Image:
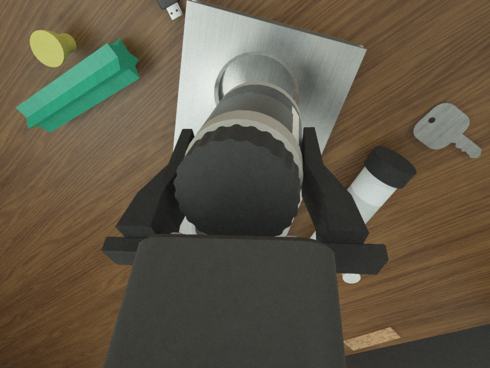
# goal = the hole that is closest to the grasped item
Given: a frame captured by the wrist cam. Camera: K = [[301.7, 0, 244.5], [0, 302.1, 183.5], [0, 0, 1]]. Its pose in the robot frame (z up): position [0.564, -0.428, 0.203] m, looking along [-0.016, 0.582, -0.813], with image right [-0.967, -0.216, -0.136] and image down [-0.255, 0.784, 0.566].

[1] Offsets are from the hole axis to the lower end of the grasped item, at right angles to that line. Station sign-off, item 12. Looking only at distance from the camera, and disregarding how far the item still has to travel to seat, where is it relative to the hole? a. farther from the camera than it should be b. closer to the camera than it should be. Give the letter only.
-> a
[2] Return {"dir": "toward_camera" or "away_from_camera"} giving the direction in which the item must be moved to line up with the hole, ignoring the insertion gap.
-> {"dir": "toward_camera"}
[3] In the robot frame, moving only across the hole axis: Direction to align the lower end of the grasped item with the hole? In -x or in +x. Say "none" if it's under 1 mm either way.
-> +x
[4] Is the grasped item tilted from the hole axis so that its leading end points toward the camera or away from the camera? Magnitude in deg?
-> Away, 2 degrees
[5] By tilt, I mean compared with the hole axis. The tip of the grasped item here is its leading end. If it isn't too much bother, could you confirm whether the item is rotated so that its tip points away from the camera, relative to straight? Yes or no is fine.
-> Yes
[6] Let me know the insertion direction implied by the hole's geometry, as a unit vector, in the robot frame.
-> [0.00, 0.00, -1.00]
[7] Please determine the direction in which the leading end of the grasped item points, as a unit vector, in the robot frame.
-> [-0.02, 0.04, -1.00]
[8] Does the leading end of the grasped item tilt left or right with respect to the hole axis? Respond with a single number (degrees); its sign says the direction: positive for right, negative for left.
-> 1
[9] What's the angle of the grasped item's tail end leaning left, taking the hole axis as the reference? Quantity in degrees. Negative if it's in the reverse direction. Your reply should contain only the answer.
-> 1
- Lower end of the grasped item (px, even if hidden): (257, 124)
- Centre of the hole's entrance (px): (255, 97)
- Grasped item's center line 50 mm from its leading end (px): (243, 171)
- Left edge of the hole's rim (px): (217, 86)
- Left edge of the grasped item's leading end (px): (220, 113)
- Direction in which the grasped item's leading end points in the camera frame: [0.15, -0.53, 0.84]
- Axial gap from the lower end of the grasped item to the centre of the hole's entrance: 32 mm
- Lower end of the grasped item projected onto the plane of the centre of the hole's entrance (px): (263, 103)
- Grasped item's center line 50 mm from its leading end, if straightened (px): (244, 176)
